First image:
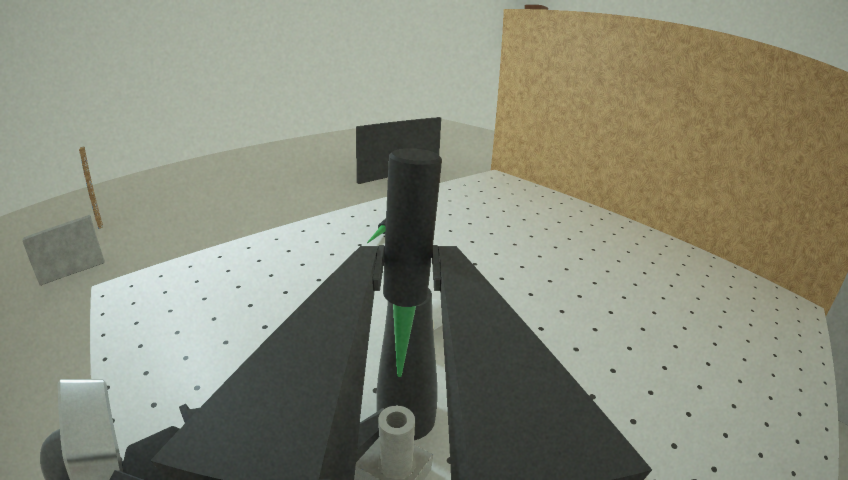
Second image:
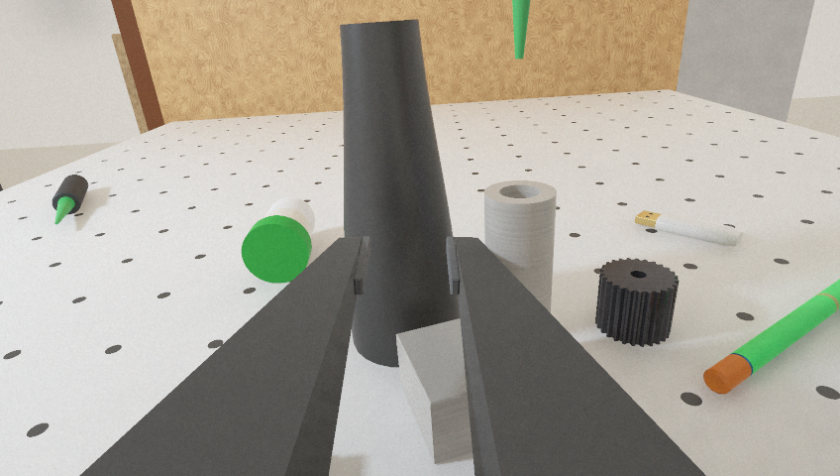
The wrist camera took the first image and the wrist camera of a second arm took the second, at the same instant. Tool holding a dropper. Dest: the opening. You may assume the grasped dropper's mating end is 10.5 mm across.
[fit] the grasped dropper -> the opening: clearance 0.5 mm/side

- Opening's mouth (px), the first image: (396,419)
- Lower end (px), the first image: (399,375)
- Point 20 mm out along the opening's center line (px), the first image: (396,397)
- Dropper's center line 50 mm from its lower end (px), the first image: (405,292)
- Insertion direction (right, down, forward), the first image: [-0.04, 0.89, 0.46]
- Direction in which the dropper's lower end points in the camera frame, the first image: [-0.08, 0.89, 0.46]
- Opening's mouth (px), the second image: (519,191)
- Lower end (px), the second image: (519,58)
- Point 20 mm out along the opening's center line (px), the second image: (521,119)
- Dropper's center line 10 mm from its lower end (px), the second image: (520,16)
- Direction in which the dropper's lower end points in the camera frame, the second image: [0.04, 0.93, 0.37]
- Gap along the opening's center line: 35.1 mm
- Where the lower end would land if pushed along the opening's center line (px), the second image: (517,189)
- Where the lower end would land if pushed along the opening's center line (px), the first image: (399,417)

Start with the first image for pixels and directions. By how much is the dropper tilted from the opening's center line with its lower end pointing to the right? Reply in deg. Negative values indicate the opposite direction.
-2

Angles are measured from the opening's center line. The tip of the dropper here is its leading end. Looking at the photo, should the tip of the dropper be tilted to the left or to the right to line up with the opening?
To the right.

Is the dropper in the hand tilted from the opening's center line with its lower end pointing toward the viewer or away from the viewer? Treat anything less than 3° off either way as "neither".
neither

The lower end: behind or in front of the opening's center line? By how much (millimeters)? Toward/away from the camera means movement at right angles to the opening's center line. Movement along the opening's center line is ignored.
Behind, 1.6 mm

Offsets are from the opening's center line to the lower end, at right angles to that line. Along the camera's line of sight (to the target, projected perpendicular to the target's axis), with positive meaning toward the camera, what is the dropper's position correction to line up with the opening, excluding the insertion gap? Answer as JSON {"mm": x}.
{"mm": 1.6}
